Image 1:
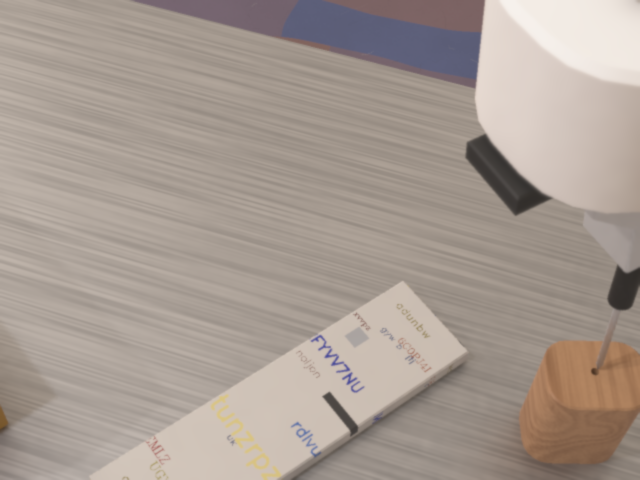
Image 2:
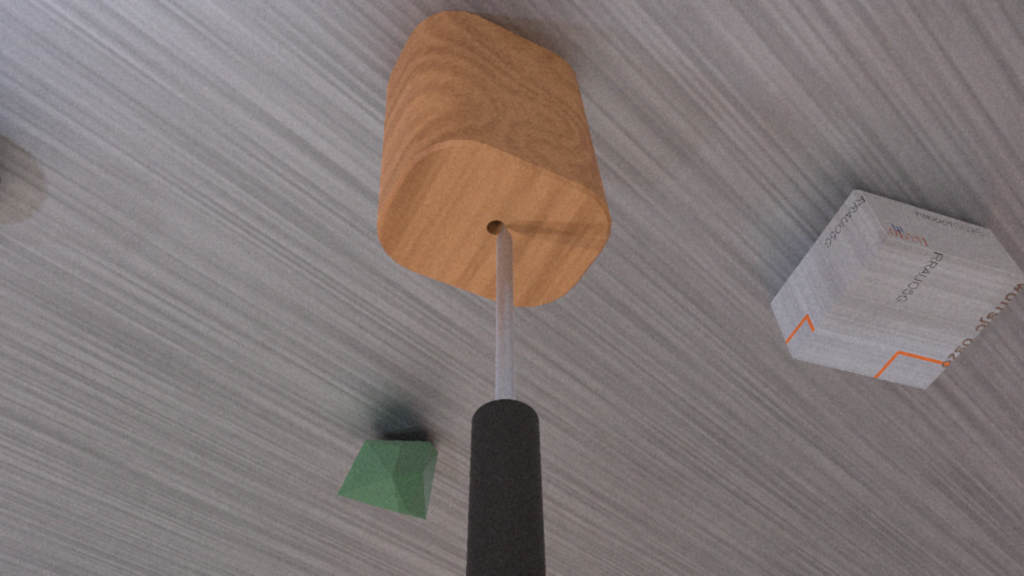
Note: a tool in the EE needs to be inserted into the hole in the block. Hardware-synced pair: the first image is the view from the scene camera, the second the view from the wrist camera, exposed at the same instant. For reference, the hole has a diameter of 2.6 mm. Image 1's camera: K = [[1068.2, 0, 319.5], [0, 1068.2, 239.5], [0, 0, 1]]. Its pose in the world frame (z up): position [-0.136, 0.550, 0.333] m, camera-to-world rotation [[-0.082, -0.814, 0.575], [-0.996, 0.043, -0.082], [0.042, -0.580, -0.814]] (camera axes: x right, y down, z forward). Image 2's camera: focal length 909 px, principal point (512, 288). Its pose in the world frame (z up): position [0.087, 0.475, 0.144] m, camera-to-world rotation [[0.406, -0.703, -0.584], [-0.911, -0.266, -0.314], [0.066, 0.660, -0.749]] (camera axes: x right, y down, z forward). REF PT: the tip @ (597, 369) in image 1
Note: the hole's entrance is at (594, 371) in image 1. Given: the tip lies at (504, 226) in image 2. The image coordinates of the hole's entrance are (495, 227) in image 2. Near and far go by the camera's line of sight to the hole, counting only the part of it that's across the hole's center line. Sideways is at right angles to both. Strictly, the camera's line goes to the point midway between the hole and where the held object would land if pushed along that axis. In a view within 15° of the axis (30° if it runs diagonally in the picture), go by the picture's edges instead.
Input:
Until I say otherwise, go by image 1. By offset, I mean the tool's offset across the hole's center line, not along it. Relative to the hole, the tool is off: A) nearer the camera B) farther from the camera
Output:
B
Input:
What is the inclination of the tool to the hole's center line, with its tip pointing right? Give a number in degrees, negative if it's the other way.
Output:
5.0
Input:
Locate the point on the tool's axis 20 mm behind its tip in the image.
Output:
(608, 334)
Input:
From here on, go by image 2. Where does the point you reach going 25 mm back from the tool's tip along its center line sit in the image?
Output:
(505, 341)
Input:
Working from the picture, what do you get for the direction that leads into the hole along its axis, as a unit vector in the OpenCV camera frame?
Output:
[-0.07, -0.66, 0.75]
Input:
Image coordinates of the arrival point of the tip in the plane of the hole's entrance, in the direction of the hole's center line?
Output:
(504, 225)
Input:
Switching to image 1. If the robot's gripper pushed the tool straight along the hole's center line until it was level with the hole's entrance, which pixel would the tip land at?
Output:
(597, 369)
